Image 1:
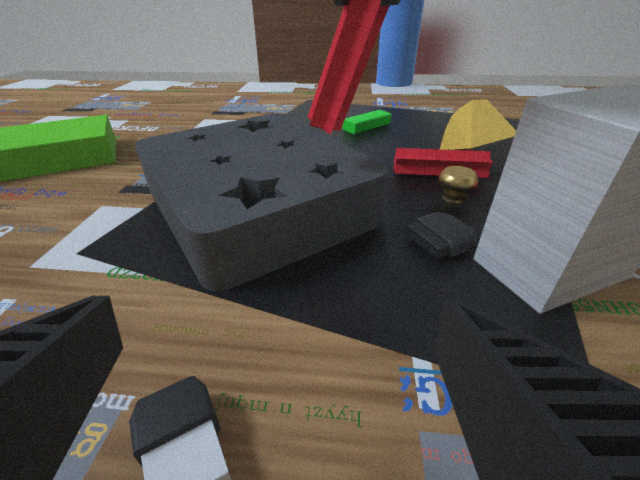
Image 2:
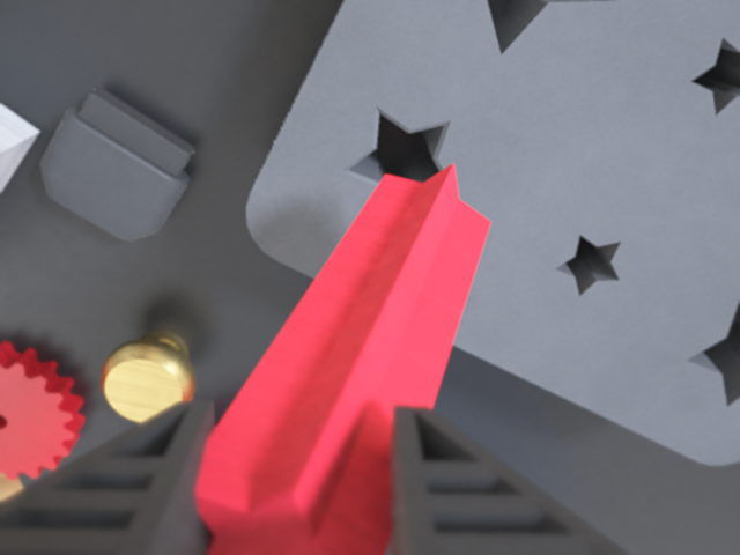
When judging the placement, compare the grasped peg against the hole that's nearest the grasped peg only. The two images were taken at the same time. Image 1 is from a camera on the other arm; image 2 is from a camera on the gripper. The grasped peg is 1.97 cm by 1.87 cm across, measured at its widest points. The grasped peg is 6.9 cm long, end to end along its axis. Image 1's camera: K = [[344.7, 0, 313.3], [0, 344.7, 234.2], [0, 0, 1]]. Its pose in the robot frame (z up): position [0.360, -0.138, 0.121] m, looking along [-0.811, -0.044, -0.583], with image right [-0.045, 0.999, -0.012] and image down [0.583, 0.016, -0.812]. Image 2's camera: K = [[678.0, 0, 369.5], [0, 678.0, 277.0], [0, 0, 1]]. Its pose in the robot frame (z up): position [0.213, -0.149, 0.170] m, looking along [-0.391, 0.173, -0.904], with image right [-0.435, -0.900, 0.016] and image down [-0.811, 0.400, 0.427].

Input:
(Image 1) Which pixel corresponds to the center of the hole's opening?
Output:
(326, 169)
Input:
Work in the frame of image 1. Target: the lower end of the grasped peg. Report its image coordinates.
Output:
(322, 126)
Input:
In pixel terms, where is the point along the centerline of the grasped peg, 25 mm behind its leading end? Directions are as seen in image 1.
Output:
(339, 79)
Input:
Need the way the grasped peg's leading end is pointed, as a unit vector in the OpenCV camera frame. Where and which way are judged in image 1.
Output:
[-0.32, 0.75, 0.57]
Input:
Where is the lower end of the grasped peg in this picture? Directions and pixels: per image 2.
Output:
(431, 211)
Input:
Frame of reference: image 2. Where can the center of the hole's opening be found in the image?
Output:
(402, 163)
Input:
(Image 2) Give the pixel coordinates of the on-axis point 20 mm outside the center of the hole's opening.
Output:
(409, 195)
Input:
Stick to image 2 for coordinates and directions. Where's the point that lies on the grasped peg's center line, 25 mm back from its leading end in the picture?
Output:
(394, 290)
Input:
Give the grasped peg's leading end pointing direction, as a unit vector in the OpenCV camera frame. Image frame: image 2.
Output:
[0.29, -0.53, 0.80]
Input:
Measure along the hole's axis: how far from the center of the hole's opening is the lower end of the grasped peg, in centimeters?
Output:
2.4 cm
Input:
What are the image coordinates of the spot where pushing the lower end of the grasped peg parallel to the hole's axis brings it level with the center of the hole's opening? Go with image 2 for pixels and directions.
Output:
(420, 172)
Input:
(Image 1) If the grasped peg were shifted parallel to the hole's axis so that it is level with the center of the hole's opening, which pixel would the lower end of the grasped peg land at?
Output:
(322, 166)
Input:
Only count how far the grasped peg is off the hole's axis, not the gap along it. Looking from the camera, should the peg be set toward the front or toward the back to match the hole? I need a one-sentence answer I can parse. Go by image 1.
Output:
It should be set toward the front.
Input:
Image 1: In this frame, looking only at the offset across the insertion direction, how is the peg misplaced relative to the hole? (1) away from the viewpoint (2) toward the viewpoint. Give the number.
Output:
1
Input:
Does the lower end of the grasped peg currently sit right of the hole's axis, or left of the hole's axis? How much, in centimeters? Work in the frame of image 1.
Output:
left, 0.2 cm
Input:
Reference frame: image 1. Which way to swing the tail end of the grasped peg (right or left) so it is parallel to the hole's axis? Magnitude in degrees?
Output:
left, 20°
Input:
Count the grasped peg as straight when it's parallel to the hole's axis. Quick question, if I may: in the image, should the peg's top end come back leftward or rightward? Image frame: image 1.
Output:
It should come back 20° leftward.
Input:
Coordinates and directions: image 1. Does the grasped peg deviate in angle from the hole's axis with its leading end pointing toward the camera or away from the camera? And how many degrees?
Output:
away, 1°
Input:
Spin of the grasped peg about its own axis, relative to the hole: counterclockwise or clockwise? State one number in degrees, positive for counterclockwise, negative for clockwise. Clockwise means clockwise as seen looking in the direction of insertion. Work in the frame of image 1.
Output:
27
